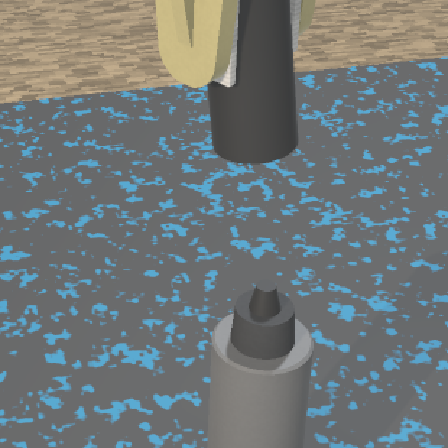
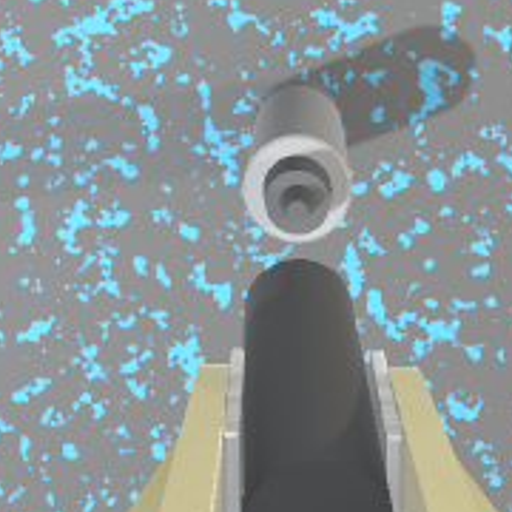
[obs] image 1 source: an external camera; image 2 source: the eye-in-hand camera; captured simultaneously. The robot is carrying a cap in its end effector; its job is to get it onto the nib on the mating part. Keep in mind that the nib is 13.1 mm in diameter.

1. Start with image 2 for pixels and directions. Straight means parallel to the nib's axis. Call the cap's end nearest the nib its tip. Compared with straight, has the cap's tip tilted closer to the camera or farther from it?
Closer to the camera.
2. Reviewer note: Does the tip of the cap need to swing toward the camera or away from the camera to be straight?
The tip needs to swing 6° away from the camera.
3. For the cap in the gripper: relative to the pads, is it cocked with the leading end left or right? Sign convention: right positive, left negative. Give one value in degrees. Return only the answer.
-2
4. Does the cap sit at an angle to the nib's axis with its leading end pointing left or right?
left
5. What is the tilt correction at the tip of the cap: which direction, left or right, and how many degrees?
Right, 3°
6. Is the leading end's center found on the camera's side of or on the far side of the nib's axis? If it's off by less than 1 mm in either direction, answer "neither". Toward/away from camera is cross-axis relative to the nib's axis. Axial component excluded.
far side
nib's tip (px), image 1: [266, 285]
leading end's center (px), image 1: [255, 143]
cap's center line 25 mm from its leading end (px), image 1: [246, 21]
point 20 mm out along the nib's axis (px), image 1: [272, 200]
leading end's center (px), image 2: [298, 309]
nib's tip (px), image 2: [297, 212]
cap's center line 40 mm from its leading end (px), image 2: [316, 502]
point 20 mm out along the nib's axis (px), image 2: [297, 252]
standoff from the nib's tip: 30.7 mm
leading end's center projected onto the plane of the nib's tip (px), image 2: [298, 238]
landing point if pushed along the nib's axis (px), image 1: [247, 276]
